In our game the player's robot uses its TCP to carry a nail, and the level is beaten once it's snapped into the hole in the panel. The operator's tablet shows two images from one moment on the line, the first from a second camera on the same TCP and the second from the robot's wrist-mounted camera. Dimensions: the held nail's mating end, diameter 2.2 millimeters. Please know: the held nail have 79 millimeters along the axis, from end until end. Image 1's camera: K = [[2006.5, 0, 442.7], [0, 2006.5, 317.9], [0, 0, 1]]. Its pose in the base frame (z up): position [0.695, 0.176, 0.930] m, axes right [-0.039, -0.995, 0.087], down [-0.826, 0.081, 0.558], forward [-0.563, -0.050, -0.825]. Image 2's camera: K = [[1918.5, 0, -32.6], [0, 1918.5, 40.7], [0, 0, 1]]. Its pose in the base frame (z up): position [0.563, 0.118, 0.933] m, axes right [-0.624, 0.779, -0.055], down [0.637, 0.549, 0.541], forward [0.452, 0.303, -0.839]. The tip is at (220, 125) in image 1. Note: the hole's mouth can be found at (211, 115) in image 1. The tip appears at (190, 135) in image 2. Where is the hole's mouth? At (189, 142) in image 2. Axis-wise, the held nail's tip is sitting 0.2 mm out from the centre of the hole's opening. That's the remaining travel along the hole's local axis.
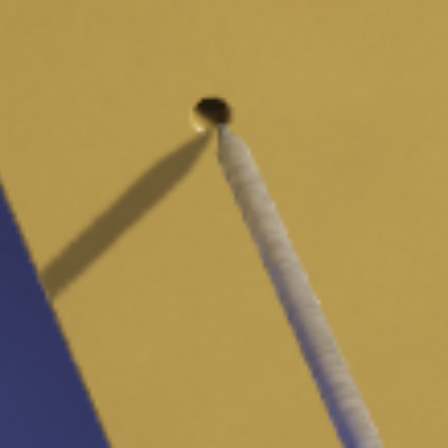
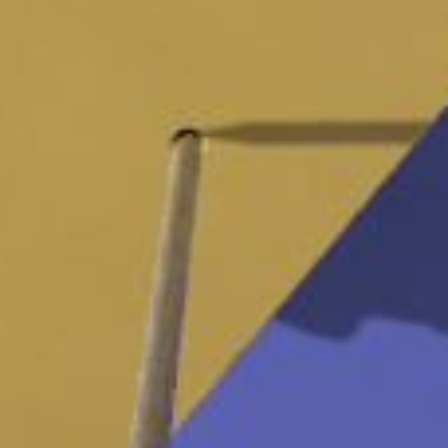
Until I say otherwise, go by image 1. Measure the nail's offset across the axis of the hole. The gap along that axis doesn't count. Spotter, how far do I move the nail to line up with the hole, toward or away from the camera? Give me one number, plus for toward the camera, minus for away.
+0.6 mm
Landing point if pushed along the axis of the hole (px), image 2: (189, 133)
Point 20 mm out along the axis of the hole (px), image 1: (208, 268)
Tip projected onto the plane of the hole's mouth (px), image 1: (220, 123)
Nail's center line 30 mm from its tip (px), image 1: (345, 407)
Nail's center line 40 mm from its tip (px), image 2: (161, 357)
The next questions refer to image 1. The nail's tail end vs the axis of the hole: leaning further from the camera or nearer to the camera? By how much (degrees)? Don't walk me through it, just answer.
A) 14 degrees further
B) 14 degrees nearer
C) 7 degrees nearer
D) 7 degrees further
D
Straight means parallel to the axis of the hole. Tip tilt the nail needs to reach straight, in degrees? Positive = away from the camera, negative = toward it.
+7°
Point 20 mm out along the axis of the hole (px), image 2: (200, 302)
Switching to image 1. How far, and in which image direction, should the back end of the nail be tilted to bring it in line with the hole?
15° to the left
